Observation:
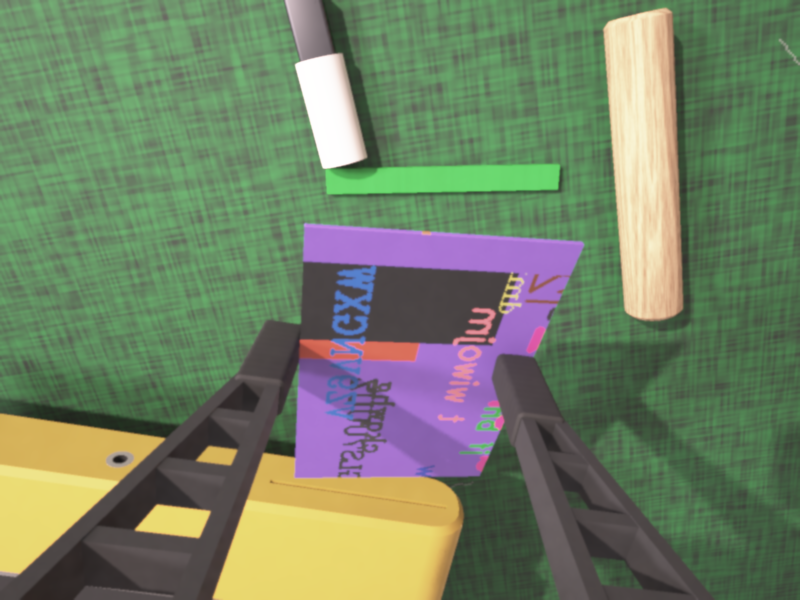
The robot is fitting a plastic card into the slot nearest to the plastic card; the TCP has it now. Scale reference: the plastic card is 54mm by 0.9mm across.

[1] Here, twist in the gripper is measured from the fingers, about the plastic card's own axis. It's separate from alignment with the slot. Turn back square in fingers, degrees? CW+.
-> +8°
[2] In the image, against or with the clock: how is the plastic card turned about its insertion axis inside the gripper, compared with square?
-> against the clock
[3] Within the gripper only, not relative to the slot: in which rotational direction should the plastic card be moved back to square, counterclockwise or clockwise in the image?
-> Clockwise
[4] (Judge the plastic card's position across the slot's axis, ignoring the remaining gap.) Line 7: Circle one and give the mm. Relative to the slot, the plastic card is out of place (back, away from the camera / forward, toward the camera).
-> Forward, toward the camera, 4.3 mm
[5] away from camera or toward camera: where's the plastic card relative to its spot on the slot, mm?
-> toward camera, 4.3 mm
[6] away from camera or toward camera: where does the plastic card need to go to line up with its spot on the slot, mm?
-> away from camera, 4.3 mm
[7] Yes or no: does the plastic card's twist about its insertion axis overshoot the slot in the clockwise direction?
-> No
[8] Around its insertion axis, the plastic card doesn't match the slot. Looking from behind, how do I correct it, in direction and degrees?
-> Clockwise by 8°
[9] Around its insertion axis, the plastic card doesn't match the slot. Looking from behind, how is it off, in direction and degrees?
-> Counter-clockwise by 8°
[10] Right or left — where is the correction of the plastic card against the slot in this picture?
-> Left
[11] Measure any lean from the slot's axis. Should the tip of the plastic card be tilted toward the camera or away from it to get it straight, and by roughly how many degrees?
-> Toward the camera, 21°
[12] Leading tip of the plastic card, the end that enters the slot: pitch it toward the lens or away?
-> Toward the lens
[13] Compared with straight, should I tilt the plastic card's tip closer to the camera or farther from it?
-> Closer to the camera.
